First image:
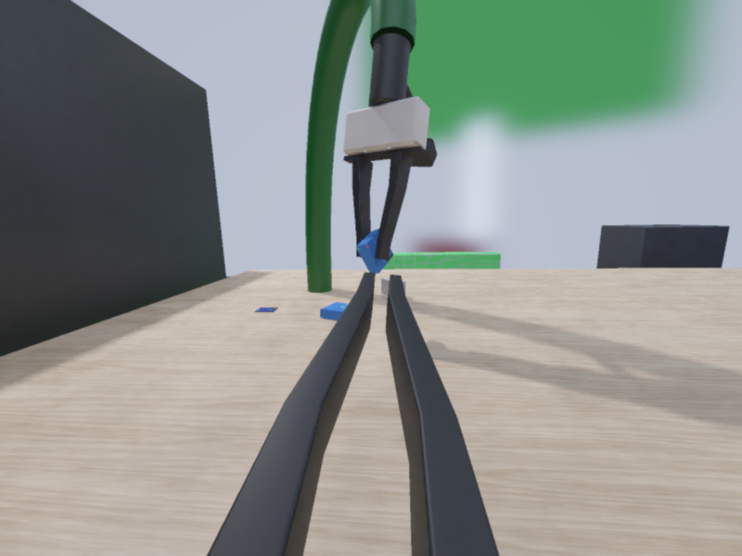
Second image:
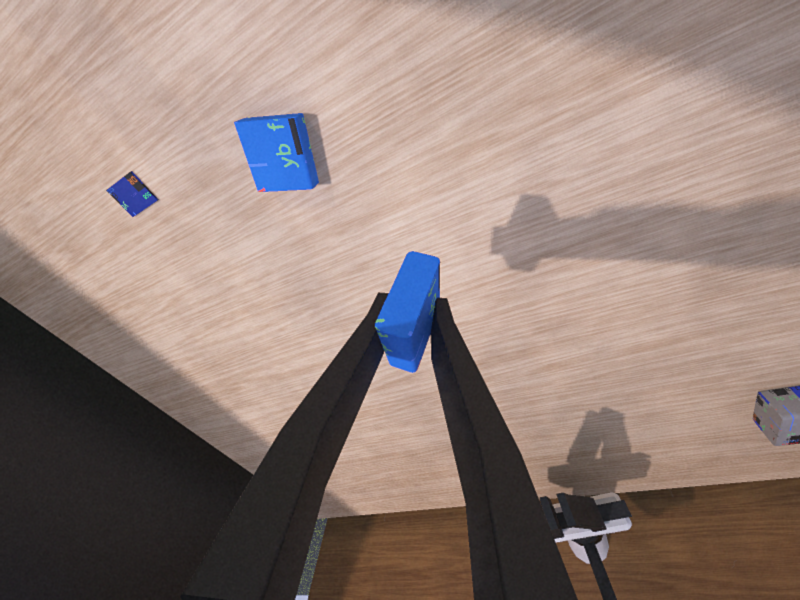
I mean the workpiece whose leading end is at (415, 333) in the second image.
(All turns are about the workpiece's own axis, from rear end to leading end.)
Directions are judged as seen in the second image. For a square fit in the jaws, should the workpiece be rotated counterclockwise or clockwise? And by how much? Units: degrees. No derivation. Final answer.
counterclockwise, 15°
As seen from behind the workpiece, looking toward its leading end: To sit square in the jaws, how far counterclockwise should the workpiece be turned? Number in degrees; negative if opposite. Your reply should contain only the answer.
15
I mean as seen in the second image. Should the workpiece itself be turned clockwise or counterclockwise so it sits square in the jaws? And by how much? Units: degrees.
counterclockwise, 15°
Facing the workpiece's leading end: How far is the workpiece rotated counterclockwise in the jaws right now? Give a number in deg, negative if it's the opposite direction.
15
